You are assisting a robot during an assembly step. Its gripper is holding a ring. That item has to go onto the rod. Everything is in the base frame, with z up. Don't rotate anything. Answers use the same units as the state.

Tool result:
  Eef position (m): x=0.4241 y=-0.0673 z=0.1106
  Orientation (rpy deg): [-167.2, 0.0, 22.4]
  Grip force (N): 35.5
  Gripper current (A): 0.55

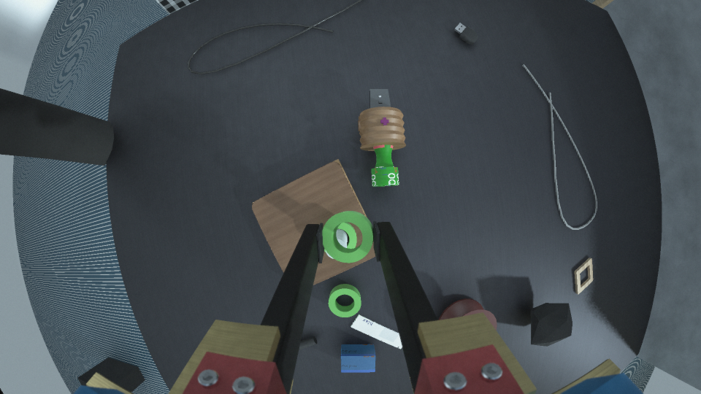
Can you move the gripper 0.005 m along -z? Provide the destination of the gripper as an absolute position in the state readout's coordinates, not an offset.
x=0.4241 y=-0.0673 z=0.1056
